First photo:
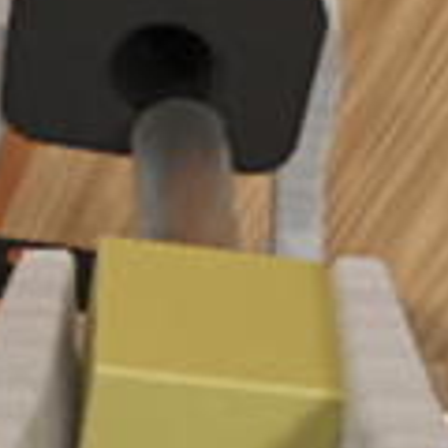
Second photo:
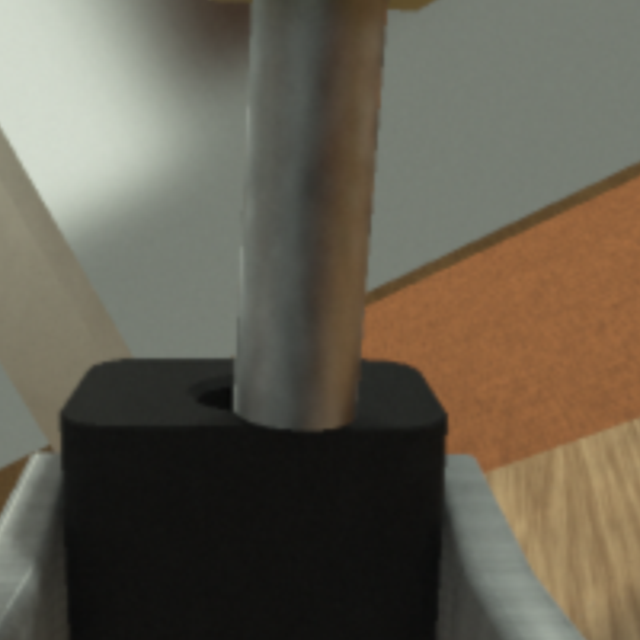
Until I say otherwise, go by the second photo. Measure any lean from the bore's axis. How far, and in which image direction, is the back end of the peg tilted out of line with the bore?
3° to the right
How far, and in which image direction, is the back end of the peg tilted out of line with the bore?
3° to the right
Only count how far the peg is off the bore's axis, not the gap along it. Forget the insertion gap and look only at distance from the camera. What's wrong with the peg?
Too close to the camera.
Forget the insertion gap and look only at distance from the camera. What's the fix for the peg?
Move it away from the camera.
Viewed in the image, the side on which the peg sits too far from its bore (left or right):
Right
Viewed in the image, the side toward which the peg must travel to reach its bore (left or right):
Left
